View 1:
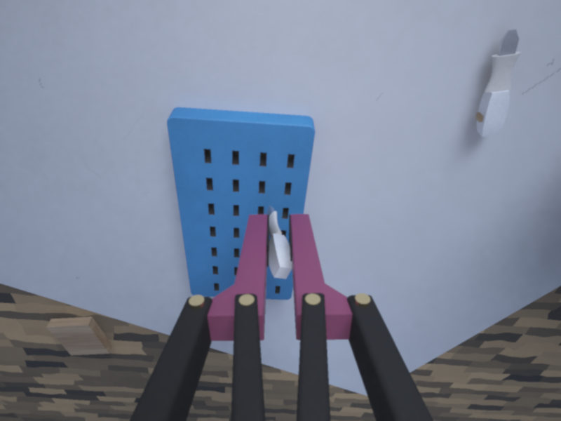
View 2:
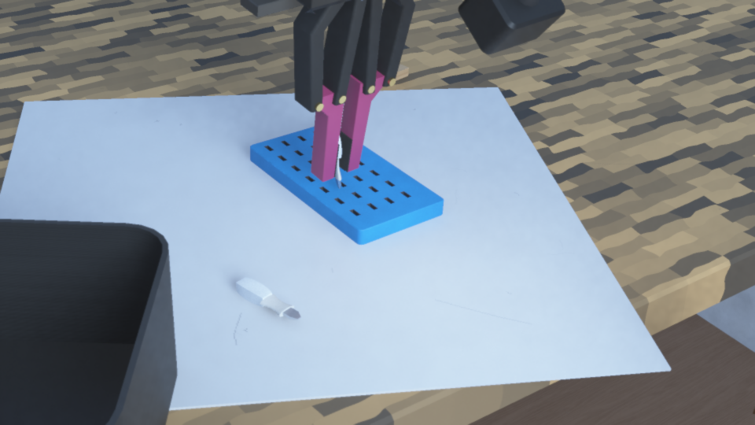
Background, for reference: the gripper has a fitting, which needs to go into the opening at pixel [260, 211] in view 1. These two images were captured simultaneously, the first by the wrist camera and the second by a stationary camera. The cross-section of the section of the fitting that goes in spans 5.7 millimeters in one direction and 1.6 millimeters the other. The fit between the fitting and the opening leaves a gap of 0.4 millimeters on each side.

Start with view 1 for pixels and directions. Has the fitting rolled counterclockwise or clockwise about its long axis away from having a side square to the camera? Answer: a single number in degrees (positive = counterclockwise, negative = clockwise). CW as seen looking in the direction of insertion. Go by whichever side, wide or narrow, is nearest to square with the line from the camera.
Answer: -29
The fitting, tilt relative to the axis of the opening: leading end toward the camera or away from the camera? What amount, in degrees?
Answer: 0°
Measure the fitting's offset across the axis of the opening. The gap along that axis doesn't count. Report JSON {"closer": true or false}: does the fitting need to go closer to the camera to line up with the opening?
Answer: {"closer": false}
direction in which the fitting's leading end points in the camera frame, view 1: [-0.16, -0.63, 0.76]
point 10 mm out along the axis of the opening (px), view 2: x=342, y=168
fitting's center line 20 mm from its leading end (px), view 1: x=275, y=236
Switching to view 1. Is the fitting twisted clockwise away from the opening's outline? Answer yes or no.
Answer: Yes
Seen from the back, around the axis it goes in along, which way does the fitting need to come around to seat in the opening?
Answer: Counterclockwise
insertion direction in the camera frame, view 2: [-0.05, 0.85, 0.52]
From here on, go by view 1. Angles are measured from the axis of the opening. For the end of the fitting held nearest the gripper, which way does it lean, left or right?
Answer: right
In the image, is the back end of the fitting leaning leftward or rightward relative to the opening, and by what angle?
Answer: Rightward, 9°
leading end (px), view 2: x=338, y=187
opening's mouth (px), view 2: x=341, y=184
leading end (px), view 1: x=269, y=207
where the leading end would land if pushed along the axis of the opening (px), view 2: x=338, y=188
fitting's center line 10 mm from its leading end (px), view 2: x=337, y=173
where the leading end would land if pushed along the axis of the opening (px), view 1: x=269, y=207
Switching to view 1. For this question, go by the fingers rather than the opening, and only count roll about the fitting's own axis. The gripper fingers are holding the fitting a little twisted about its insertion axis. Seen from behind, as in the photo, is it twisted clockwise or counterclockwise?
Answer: Clockwise
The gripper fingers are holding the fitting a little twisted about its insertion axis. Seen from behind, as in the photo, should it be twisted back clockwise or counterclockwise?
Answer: Counterclockwise
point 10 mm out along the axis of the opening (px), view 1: x=259, y=225
